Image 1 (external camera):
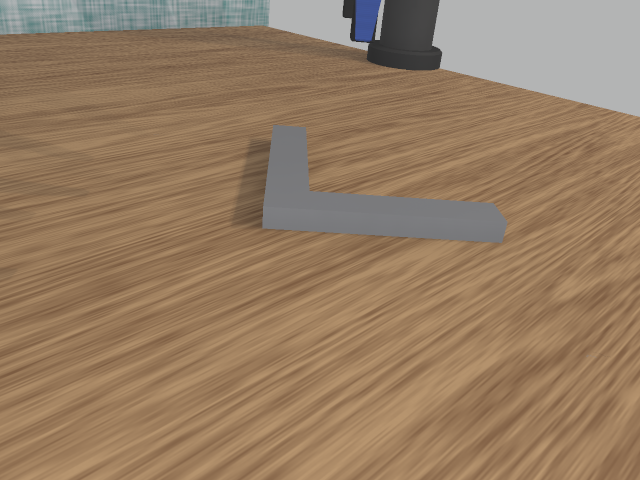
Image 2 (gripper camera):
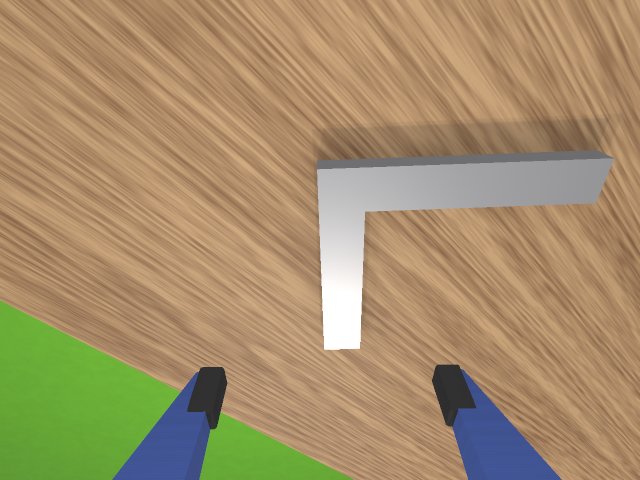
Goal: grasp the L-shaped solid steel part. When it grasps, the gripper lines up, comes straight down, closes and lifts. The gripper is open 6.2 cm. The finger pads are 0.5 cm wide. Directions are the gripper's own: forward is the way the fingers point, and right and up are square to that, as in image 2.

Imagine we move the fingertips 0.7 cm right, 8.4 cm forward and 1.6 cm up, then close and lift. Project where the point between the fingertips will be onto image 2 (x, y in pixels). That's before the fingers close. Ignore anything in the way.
(337, 201)

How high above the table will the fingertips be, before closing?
0.7 cm

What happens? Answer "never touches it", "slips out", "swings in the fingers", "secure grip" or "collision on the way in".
collision on the way in

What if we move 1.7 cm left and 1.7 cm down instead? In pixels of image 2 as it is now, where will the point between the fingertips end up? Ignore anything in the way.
(275, 408)

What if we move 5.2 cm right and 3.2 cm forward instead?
(463, 300)

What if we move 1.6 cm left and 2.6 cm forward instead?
(284, 313)

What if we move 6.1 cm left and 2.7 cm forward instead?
(159, 313)
